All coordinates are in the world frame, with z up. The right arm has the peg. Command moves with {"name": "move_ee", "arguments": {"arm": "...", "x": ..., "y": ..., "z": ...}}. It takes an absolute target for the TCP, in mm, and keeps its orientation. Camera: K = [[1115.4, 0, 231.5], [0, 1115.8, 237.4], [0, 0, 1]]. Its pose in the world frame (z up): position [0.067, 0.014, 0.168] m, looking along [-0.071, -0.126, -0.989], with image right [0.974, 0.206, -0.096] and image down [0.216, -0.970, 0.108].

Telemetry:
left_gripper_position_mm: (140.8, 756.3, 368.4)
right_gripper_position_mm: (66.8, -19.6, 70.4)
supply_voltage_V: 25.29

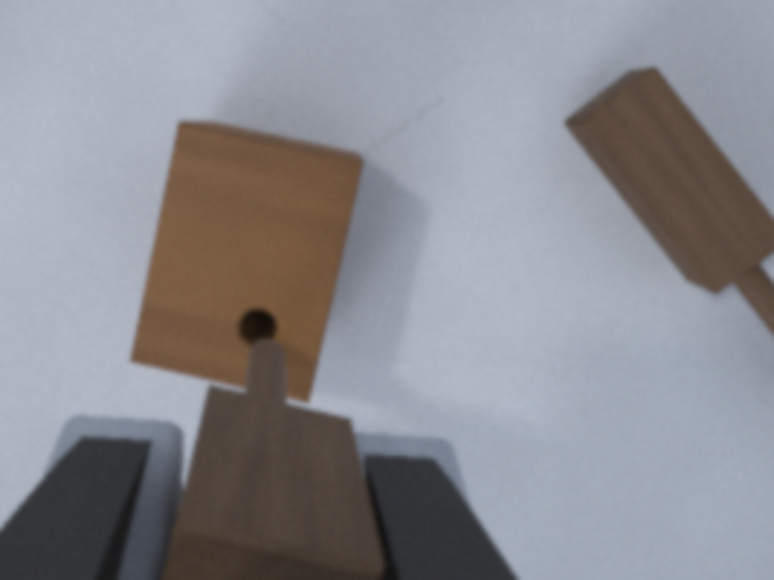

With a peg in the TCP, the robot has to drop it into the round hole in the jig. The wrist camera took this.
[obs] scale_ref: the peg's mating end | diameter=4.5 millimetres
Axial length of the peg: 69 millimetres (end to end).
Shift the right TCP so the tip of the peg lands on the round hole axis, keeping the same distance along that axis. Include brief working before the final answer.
Now at (66.8, -19.6, 70.4)
Move by (-1.9, 2.3, 0.0)
x: 66.8 - 1.9 = 64.9
y: -19.6 + 2.3 = -17.3
z: 70.4 + 0.0 = 70.4
=> {"name": "move_ee", "arguments": {"arm": "right", "x": 64.9, "y": -17.3, "z": 70.4}}
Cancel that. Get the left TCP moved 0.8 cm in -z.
{"name": "move_ee", "arguments": {"arm": "left", "x": 140.8, "y": 756.3, "z": 360.4}}
